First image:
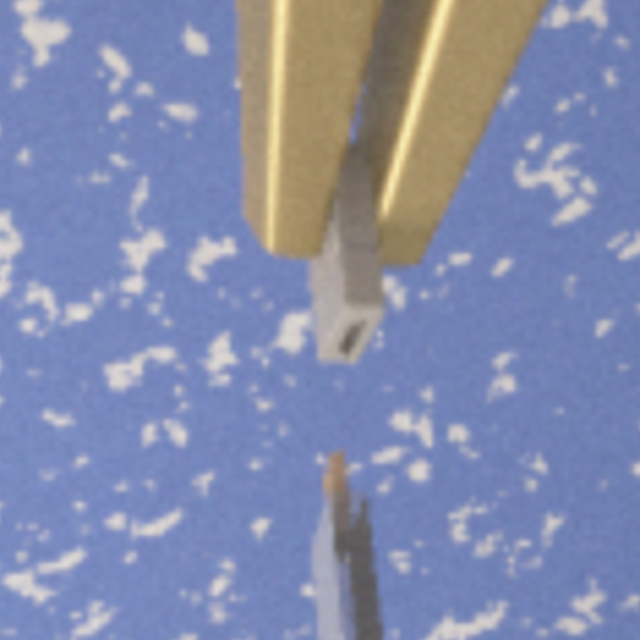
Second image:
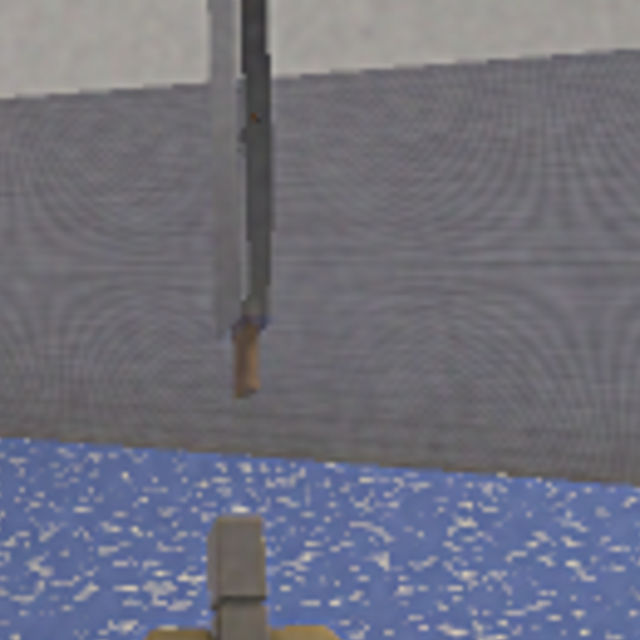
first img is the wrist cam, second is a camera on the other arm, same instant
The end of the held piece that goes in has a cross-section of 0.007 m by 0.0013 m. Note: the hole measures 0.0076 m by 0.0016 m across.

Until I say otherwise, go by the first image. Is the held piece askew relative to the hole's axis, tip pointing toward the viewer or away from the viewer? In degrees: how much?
Away, 3.3°

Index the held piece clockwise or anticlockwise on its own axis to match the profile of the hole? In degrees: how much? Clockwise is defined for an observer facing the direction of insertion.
Unclear from this view: probably between 34.0° clockwise and 1.0° anticlockwise. I'd look again from closer, or from another side.

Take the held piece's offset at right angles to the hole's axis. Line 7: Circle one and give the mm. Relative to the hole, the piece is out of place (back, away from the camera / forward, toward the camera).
Back, away from the camera, 1.9 mm

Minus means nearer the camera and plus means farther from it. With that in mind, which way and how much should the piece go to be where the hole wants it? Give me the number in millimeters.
-1.9 mm
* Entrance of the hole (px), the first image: [351, 337]
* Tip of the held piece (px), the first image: [332, 466]
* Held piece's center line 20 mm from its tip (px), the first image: [349, 634]
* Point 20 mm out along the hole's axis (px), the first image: [369, 498]
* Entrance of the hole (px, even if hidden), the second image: [233, 525]
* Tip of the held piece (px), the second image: [248, 393]
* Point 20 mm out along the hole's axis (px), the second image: [223, 337]
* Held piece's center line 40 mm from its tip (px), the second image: [237, 48]
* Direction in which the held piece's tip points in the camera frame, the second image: [0.00, 0.97, -0.25]
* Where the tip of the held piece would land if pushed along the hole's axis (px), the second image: [255, 530]
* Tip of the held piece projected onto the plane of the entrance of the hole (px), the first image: [321, 350]

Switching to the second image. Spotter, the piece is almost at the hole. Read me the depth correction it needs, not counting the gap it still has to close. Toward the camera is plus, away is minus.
+3.3 mm

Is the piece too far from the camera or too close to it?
Too far from the camera, by 3.3 mm.
